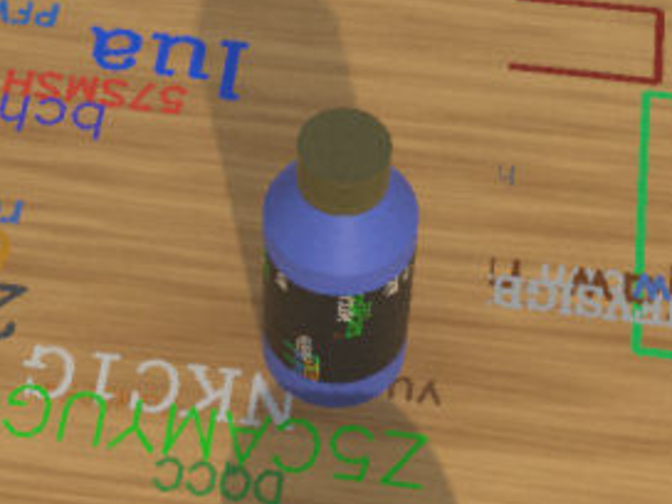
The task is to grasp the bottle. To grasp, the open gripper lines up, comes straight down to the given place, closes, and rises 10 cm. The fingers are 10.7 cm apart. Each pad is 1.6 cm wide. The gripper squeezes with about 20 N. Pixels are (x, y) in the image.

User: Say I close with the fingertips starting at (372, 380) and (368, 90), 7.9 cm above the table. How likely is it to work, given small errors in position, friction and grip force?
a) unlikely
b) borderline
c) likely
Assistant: c
